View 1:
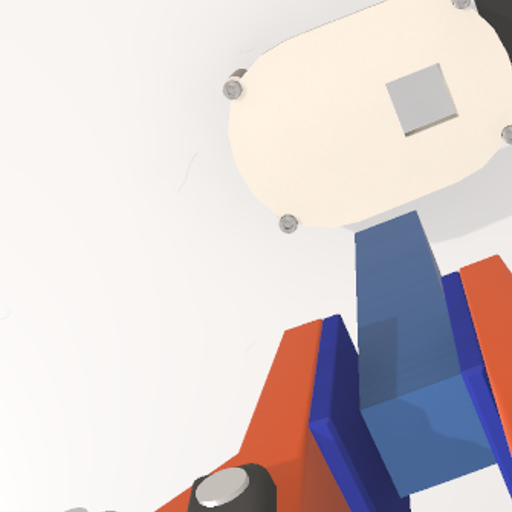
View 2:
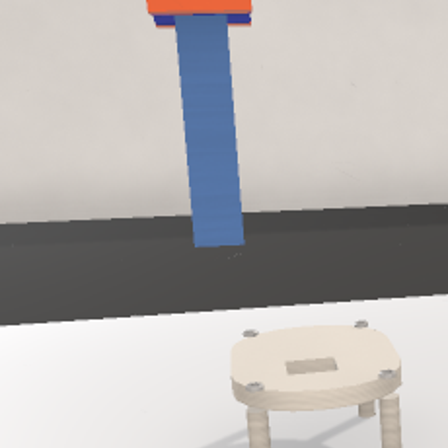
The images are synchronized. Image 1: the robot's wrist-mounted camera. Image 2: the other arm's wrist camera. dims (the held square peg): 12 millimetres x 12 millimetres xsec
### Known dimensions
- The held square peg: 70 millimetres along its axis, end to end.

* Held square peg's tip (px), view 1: (397, 250)
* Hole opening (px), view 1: (422, 100)
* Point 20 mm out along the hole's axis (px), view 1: (436, 111)
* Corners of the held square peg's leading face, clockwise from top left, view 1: (354, 233), (415, 209), (438, 267), (378, 290)
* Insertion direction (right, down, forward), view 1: [-0.09, -0.13, 0.99]
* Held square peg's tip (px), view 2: (219, 243)
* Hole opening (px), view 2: (311, 365)
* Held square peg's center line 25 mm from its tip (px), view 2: (211, 143)
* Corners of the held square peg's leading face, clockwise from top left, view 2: (196, 241), (243, 239), (244, 244), (194, 247)
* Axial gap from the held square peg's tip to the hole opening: 30.0 mm
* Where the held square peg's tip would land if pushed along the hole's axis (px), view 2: (231, 355)
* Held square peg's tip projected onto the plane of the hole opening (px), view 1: (382, 211)

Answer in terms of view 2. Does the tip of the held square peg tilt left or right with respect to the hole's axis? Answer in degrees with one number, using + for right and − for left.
-1

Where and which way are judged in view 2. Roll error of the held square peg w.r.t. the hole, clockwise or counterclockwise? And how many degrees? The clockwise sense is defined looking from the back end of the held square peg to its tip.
0°

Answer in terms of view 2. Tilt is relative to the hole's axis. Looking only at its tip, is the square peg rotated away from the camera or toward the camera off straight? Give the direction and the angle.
Toward the camera, 3°

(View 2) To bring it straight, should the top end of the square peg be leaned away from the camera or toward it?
Lean it 3 degrees toward the camera.

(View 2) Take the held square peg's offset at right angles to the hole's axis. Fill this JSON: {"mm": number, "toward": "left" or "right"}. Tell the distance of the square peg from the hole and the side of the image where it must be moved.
{"mm": 19.9, "toward": "right"}

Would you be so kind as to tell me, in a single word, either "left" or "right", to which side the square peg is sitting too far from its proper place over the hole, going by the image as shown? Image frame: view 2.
left

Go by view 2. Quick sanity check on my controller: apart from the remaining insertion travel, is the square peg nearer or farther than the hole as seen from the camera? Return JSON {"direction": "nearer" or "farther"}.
{"direction": "farther"}

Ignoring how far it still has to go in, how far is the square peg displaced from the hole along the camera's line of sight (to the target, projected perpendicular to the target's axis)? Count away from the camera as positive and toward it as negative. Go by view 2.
+16.7 mm

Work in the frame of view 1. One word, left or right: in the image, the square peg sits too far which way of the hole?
left

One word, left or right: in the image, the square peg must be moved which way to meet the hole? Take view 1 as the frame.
right
